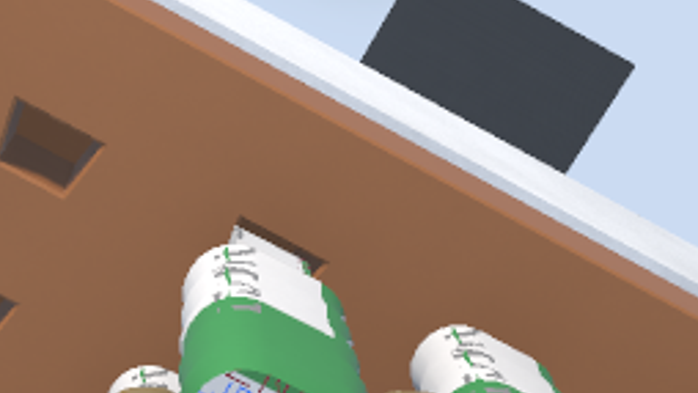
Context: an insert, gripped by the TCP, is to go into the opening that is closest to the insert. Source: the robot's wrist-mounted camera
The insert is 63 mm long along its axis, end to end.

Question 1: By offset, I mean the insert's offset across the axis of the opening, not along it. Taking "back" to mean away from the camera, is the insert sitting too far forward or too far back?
too far forward
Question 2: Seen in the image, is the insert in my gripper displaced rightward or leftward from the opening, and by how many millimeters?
Leftward, 1.0 mm
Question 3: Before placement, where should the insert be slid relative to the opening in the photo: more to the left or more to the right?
It should be slid more to the right.
